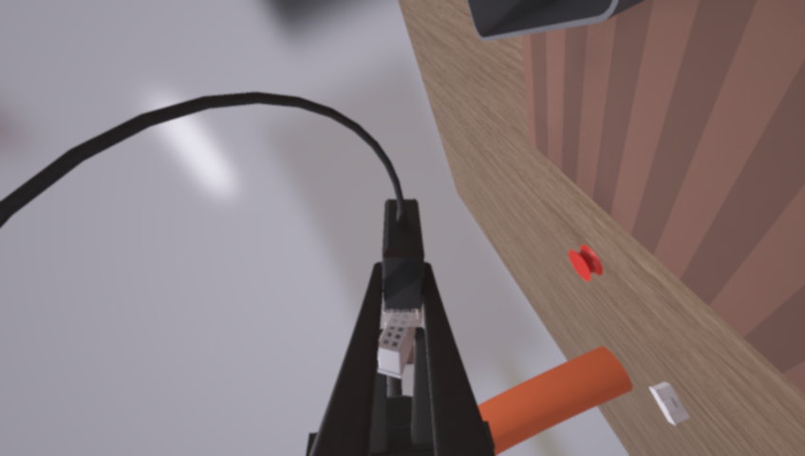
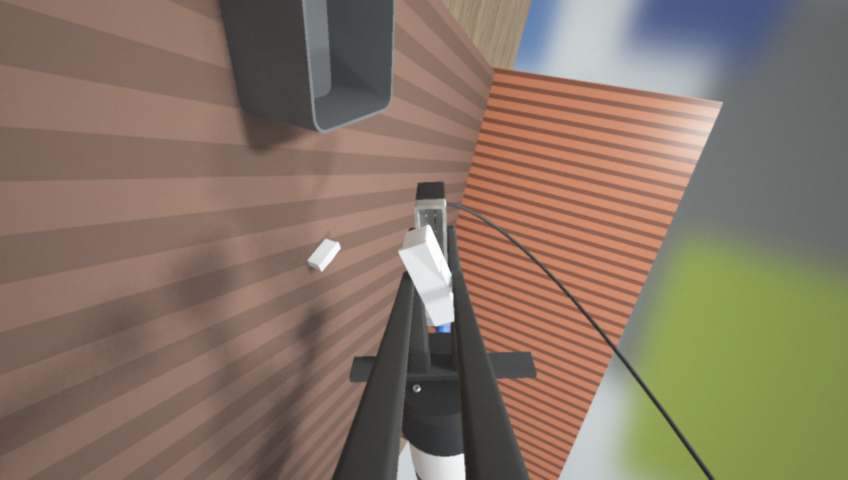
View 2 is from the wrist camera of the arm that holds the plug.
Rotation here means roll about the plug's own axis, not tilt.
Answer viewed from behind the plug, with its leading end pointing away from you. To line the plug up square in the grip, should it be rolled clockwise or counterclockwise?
clockwise

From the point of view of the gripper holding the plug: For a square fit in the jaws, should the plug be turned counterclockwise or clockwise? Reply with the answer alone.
clockwise

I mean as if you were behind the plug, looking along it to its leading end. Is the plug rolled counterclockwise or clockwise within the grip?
counterclockwise
